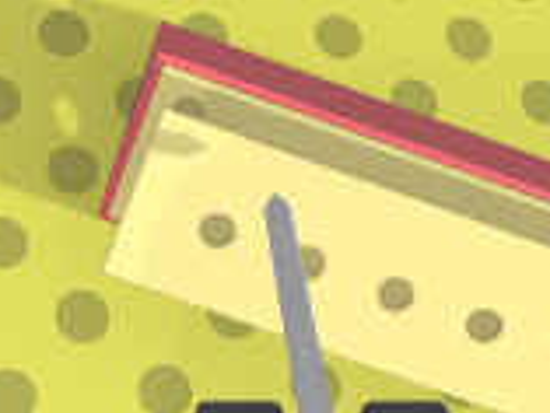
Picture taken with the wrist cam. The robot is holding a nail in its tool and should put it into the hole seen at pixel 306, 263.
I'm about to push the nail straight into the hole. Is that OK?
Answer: No. Tilt the nail's rear end 6° toward the viewer, pivoting on its tip. Move the nail 2.2 mm to the right and 14.0 mm away from the viewer. Then slide it straight in.

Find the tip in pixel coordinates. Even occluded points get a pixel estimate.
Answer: [274, 194]

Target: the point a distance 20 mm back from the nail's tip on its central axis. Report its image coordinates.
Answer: [288, 270]

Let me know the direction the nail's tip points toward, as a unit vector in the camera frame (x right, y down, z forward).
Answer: [0.00, -0.32, 0.95]

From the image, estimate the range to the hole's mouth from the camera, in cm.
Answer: 21.4 cm

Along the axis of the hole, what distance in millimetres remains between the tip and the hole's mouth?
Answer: 11.8 mm

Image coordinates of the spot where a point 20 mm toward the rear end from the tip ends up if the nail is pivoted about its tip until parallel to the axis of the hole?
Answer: [284, 252]

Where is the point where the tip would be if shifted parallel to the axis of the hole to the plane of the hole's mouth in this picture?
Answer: [269, 166]
